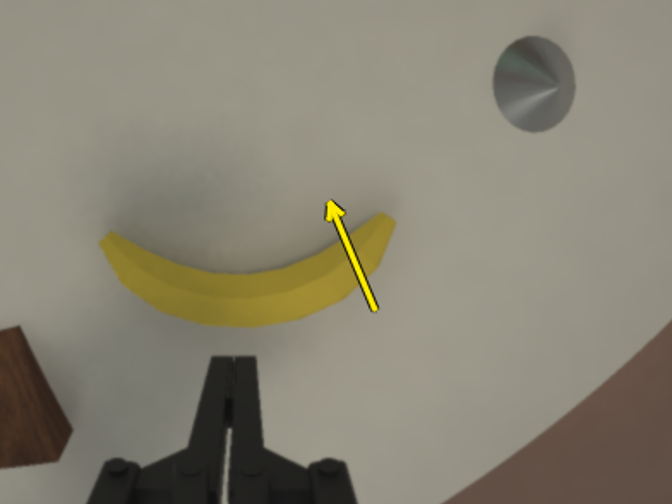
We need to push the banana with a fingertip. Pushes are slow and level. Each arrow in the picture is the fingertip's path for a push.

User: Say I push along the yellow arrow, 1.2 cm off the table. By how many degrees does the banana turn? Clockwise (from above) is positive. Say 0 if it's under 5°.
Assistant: -34
